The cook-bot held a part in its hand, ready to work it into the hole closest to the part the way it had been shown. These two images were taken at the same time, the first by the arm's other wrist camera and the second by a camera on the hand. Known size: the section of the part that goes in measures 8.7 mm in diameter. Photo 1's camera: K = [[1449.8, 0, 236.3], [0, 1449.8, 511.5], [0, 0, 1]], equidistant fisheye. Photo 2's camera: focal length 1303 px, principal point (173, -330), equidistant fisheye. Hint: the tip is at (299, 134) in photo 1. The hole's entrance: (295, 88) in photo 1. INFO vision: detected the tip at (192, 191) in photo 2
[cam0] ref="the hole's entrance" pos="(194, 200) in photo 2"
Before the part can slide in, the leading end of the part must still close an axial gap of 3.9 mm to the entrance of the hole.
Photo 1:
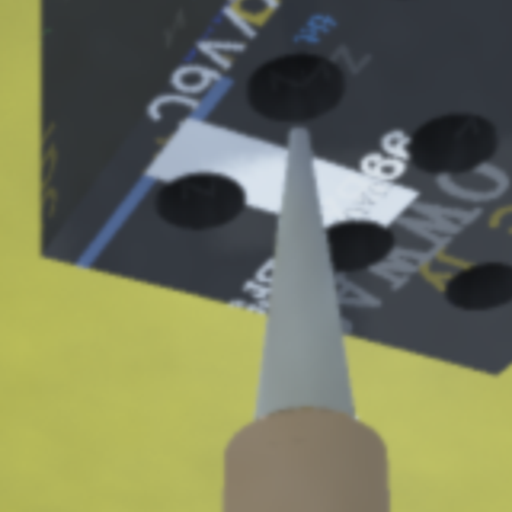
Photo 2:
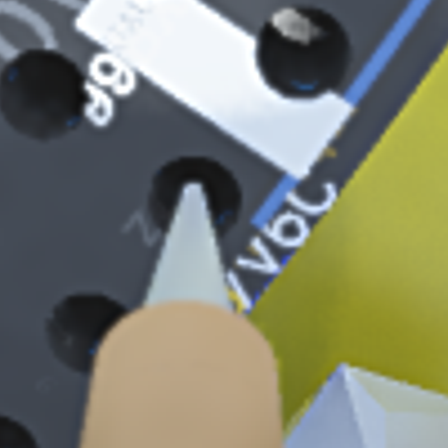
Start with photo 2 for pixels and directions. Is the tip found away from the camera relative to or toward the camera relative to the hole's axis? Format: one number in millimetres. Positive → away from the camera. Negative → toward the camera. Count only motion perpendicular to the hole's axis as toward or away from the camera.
-2.2
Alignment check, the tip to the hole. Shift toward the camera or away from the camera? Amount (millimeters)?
Away, 2.2 mm
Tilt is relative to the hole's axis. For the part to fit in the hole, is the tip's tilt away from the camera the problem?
No
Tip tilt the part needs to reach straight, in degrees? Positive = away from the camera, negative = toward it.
+4°
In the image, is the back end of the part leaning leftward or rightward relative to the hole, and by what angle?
Rightward, 6°
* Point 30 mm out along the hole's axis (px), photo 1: (333, 349)
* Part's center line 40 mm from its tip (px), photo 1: (306, 487)
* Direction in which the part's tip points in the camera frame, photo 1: [0.01, -0.85, 0.53]
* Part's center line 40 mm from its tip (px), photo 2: (184, 396)
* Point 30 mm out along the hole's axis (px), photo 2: (157, 304)
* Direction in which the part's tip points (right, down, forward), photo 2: [0.03, 0.02, 1.00]
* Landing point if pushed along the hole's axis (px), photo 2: (196, 180)
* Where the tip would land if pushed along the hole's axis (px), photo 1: (294, 104)
